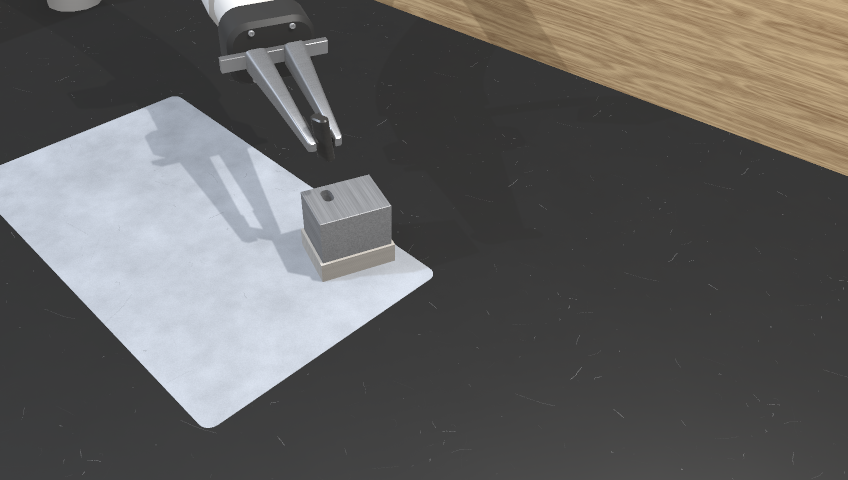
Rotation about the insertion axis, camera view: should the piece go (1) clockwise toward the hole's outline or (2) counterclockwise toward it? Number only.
1
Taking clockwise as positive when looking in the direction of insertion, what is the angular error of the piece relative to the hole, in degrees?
-27°
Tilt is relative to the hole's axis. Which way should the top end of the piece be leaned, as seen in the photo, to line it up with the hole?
Right
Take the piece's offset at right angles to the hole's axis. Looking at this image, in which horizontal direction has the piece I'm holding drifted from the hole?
To the right.
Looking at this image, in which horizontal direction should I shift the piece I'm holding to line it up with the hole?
To the left.
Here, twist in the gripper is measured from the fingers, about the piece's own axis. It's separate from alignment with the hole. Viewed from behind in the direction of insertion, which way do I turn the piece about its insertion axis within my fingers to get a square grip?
Clockwise
